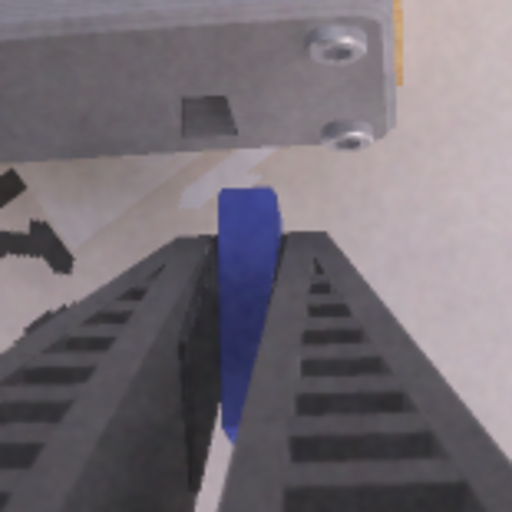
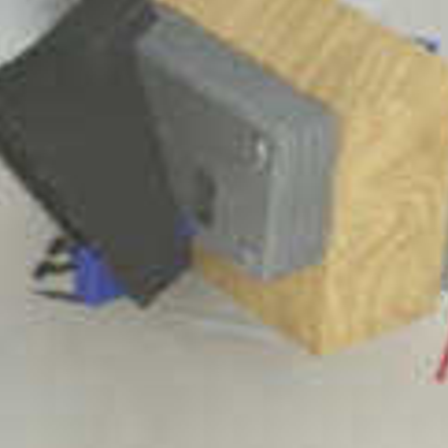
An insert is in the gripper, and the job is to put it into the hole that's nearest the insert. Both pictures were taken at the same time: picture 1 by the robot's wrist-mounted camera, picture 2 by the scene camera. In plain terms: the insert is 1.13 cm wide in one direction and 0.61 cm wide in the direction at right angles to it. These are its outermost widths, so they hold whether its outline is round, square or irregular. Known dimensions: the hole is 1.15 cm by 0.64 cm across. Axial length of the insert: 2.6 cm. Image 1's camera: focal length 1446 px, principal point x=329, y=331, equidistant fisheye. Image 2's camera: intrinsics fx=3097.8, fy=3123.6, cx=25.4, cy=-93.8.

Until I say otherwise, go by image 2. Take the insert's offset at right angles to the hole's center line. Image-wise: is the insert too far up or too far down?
Too far down
